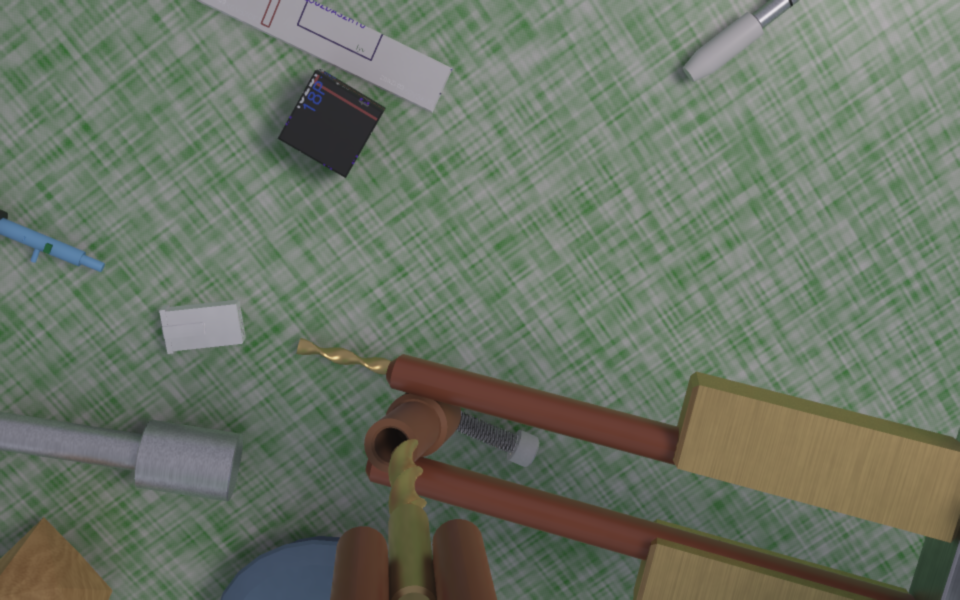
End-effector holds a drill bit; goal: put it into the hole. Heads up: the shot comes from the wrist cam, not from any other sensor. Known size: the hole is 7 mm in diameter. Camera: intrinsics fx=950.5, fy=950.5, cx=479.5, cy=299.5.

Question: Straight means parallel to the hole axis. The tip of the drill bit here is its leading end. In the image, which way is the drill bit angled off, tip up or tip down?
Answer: Tip up

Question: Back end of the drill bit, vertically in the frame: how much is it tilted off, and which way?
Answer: 4°, down

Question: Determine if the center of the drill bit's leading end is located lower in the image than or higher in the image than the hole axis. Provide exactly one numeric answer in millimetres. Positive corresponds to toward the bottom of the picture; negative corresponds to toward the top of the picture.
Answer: 0

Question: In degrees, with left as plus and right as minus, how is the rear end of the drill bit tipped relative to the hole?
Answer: -17°

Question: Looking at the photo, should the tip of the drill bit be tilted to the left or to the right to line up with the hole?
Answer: To the right.

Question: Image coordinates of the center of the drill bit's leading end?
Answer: (404, 449)

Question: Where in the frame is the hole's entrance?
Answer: (390, 446)

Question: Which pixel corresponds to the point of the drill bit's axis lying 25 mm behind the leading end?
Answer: (407, 497)

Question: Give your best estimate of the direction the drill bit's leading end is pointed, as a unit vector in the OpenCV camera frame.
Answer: [-0.10, -0.16, 0.98]

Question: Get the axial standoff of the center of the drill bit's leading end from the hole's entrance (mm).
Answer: 1 mm

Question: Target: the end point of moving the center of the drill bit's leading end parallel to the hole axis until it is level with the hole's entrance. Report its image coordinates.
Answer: (406, 447)

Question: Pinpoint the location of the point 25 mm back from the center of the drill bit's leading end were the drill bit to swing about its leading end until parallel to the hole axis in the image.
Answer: (362, 486)
